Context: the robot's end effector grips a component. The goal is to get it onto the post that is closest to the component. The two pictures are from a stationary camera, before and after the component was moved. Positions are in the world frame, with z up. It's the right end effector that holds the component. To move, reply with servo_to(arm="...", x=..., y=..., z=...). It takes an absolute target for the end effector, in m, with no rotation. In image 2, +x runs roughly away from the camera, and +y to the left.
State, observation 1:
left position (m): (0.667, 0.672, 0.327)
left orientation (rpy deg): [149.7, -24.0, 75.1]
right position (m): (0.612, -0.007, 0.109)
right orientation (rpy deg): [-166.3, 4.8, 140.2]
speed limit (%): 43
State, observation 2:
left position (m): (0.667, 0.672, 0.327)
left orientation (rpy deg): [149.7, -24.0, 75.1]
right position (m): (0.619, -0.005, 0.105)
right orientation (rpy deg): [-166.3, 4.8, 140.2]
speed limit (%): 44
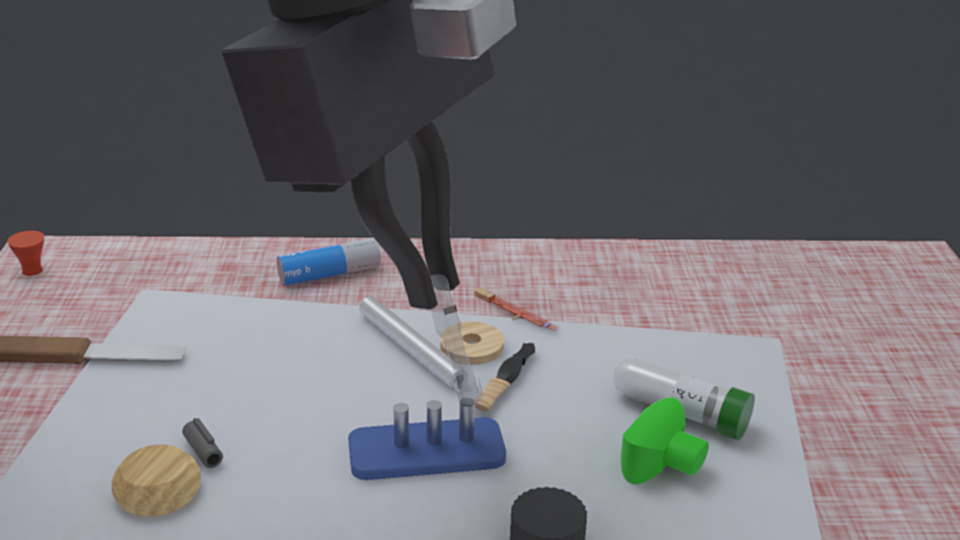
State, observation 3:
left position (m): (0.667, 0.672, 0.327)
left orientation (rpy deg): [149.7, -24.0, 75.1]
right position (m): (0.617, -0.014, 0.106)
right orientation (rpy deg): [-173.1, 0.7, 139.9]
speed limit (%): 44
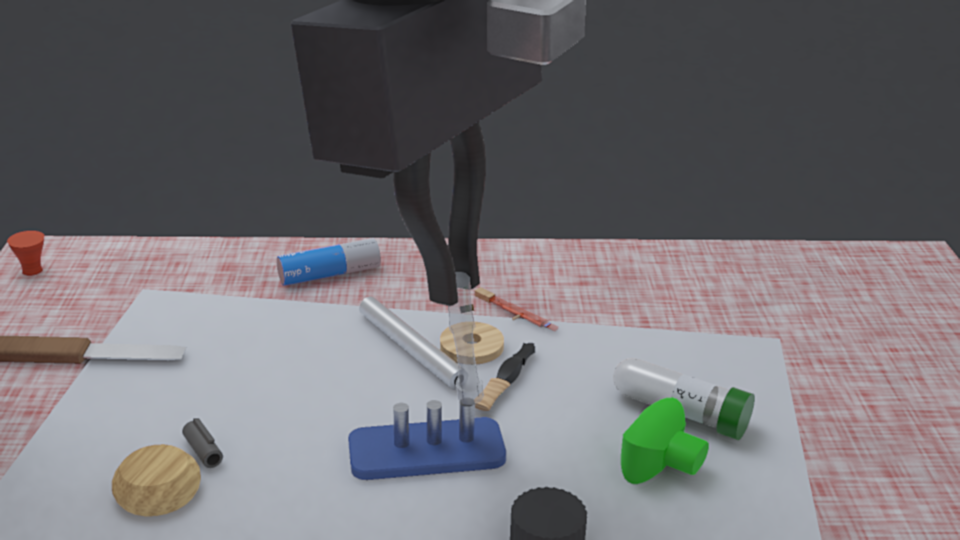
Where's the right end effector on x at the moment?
0.617
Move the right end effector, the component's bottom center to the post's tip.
servo_to(arm="right", x=0.617, y=-0.012, z=0.102)
